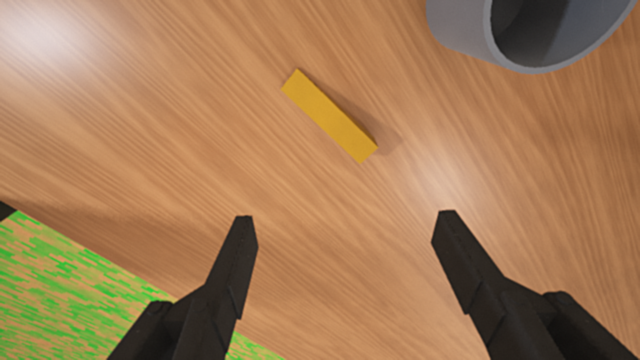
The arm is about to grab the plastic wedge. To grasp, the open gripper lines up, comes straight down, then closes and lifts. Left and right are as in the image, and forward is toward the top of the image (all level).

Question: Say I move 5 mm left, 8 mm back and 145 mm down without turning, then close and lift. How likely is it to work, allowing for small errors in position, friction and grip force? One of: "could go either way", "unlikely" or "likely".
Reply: could go either way
